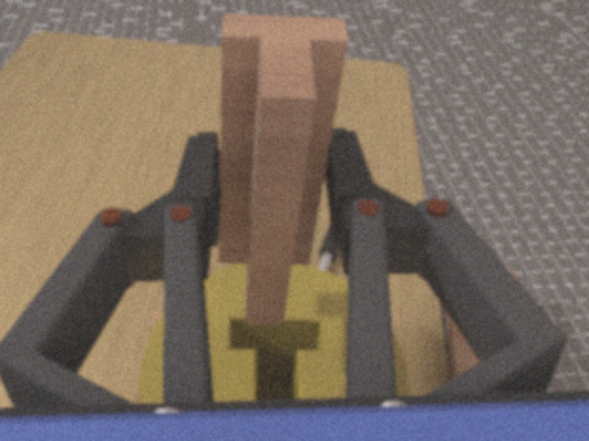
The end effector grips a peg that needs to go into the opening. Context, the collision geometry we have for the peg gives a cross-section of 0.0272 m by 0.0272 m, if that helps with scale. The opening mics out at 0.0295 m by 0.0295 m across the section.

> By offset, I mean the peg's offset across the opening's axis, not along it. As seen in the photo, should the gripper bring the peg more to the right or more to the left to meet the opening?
It should bring it more to the right.
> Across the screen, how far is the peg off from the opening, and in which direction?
5.6 mm to the left
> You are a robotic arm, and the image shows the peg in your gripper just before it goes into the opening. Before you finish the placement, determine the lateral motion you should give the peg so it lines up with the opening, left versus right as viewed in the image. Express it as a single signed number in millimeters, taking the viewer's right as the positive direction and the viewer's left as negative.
+5.6 mm
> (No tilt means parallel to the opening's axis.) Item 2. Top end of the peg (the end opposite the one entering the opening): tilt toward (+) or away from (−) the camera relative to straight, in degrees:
6°
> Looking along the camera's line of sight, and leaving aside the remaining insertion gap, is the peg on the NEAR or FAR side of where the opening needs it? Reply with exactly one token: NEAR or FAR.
FAR
